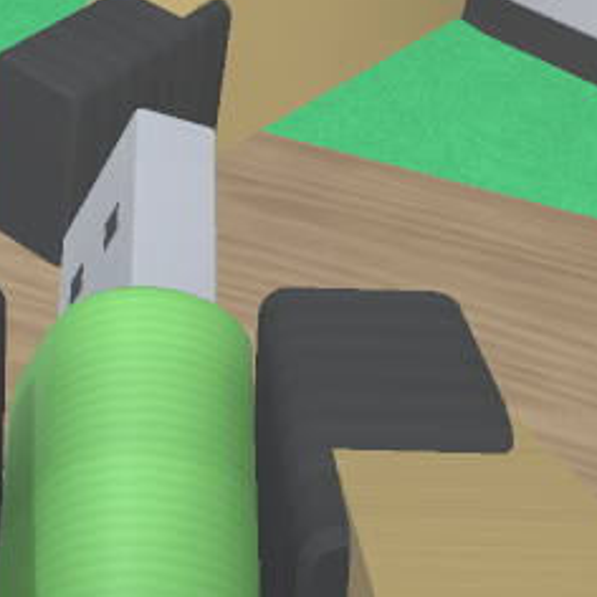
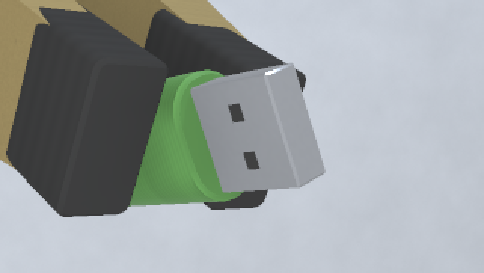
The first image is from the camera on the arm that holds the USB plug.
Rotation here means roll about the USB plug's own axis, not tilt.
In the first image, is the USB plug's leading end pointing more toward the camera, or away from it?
away
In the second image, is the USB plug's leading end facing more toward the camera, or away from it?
toward
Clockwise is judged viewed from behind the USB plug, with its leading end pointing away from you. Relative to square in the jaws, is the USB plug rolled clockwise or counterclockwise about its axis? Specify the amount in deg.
20° clockwise
